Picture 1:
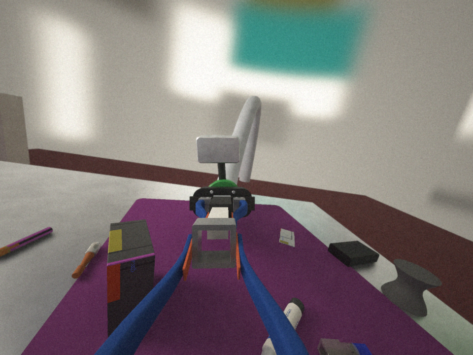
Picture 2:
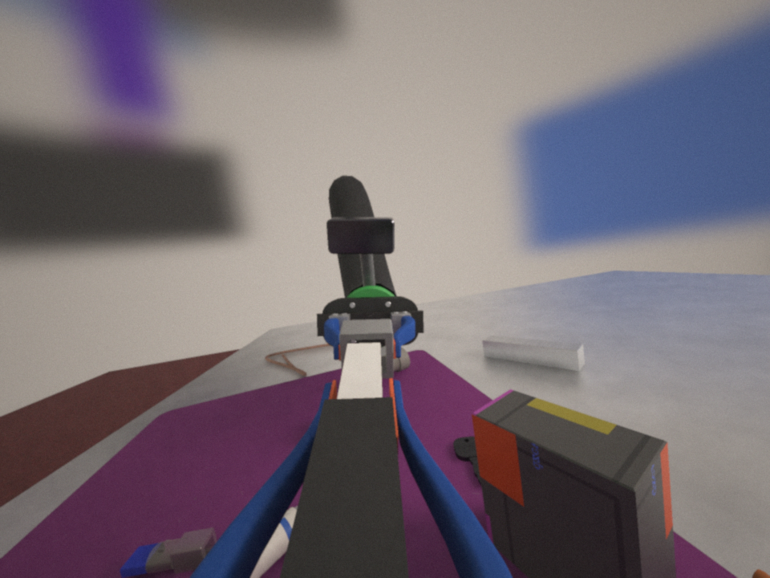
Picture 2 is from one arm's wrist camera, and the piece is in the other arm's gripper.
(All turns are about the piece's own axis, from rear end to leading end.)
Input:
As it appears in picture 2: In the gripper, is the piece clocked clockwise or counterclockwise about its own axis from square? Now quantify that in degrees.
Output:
0 degrees
